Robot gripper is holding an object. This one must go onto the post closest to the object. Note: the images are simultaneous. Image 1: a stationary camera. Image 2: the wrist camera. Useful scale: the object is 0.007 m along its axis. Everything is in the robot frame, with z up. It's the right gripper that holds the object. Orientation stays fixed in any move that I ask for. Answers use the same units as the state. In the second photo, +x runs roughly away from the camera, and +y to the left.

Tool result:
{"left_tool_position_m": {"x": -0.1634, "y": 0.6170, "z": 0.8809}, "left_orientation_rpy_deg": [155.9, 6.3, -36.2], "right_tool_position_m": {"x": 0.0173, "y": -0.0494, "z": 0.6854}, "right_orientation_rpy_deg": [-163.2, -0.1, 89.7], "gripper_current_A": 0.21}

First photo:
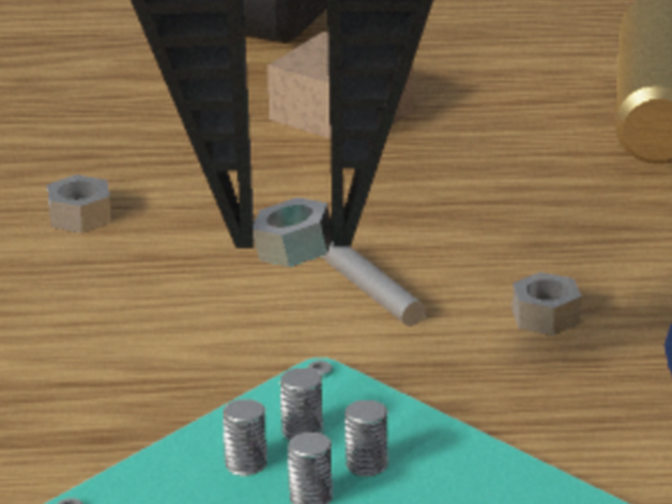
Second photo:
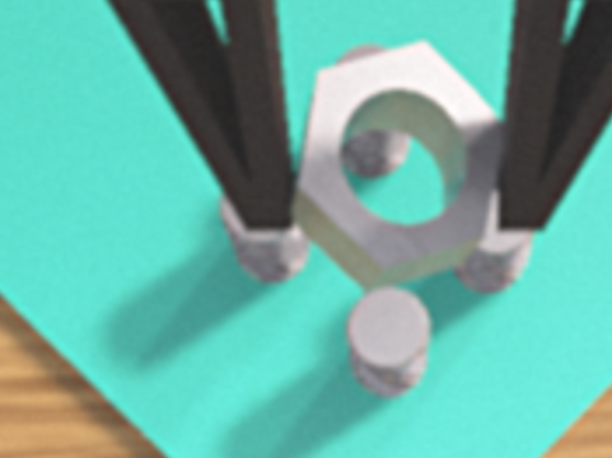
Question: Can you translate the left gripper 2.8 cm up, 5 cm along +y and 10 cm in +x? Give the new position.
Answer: {"x": -0.0634, "y": 0.6670, "z": 0.9089}

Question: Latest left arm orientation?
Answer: [155.9, 6.3, -36.2]

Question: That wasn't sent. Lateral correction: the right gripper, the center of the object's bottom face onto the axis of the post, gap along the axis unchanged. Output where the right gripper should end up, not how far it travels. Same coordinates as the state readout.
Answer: {"x": 0.0158, "y": -0.0494, "z": 0.6854}
